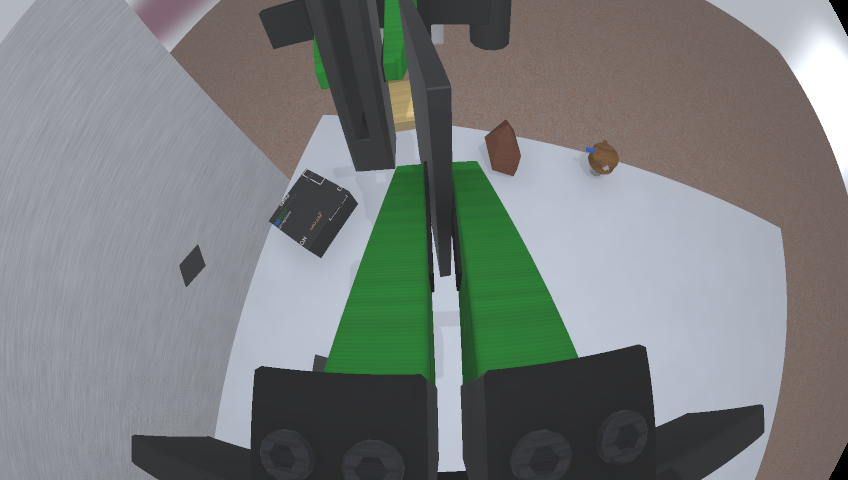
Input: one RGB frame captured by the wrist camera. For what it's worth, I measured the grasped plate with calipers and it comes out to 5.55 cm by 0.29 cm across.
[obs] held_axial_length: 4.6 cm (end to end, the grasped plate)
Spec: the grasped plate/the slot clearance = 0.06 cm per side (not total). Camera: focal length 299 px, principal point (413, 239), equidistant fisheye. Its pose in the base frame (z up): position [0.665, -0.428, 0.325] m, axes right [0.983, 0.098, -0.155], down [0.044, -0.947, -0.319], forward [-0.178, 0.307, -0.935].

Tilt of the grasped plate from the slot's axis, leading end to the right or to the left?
Left
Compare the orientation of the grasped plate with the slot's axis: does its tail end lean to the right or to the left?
Right
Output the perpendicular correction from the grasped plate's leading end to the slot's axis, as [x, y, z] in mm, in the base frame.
[-17.7, -0.6, 10.3]
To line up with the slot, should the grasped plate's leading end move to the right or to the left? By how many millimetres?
Left, 20 mm
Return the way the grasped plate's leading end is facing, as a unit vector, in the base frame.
[-0.23, 0.96, -0.17]
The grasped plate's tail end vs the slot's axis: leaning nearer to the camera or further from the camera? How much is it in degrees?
Nearer, 1°
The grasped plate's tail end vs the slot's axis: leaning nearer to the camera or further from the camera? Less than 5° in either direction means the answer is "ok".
ok
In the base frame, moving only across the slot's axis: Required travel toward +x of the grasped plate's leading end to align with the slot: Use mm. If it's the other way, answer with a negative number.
-18
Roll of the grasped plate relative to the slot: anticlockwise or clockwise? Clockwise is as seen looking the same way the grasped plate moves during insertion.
Anticlockwise
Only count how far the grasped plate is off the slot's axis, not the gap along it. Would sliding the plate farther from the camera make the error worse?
Yes
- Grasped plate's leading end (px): (415, 86)
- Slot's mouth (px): (345, 66)
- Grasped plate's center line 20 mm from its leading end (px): (425, 128)
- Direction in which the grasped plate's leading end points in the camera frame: [-0.11, -0.86, 0.49]
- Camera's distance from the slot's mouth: 8.7 cm
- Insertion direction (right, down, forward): [-0.01, -0.87, 0.49]
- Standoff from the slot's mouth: 0 mm
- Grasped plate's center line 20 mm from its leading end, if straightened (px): (417, 129)
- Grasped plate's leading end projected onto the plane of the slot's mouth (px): (415, 86)
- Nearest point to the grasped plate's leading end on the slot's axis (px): (345, 67)
